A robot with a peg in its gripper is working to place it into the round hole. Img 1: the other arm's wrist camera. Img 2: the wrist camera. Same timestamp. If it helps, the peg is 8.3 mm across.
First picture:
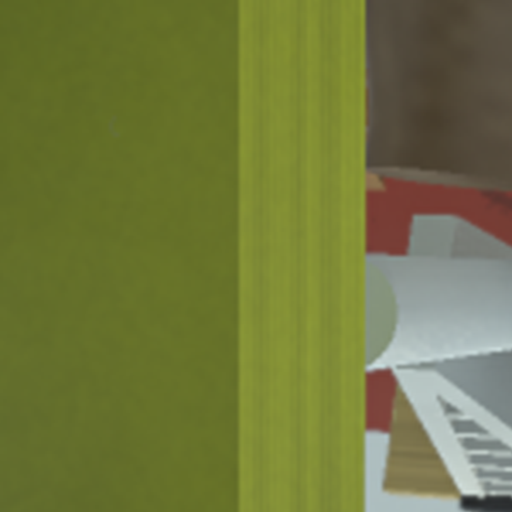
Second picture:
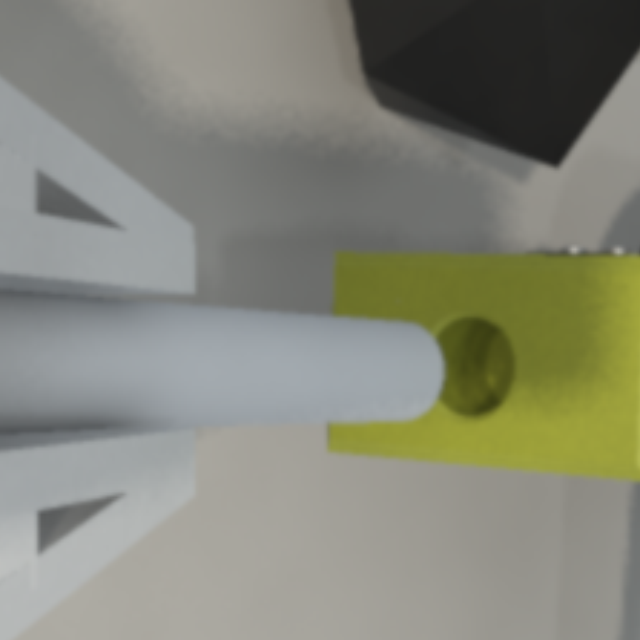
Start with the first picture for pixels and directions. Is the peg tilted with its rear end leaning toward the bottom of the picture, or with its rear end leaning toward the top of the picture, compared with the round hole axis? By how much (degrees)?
0°
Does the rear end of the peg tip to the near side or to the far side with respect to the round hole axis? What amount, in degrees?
1° to the far side
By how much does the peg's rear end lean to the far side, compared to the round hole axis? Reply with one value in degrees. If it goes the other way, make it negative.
1
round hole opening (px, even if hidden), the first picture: x=223, y=260
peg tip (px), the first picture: x=340, y=313
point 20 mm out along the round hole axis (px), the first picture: x=365, y=264
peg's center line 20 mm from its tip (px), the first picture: x=442, y=307
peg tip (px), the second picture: x=402, y=371
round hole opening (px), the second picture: x=466, y=366
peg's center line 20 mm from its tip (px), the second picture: x=238, y=367
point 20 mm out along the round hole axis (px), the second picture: x=337, y=368
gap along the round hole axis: 1.6 cm
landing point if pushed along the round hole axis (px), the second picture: x=497, y=369
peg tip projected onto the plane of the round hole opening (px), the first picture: x=224, y=318
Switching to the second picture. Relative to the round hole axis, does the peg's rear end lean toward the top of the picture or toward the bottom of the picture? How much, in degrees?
1° up
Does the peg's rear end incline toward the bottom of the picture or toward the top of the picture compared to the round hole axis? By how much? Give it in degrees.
1° up
